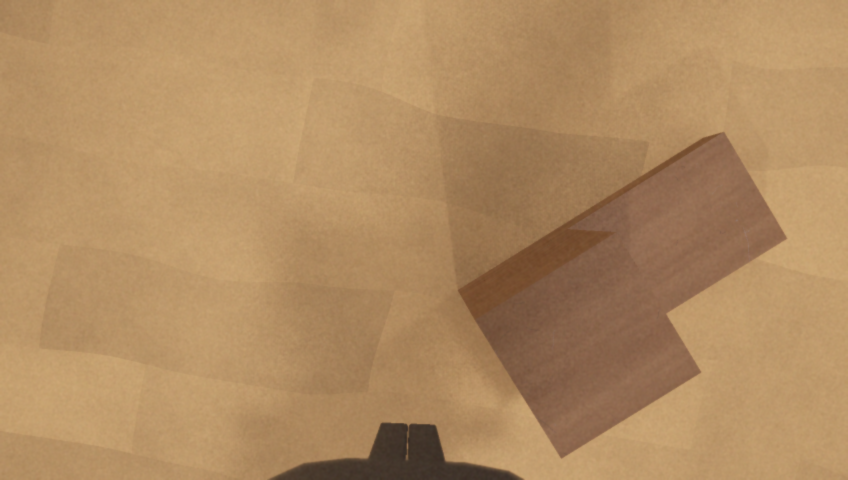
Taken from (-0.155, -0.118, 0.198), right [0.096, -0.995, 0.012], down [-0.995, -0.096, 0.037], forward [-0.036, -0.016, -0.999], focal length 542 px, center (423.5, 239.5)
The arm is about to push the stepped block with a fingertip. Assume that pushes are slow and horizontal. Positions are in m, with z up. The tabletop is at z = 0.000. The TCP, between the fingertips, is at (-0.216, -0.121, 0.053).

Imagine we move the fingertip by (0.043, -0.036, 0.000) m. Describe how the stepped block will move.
It slides, and turns clockwise by about 15° (seen from above).
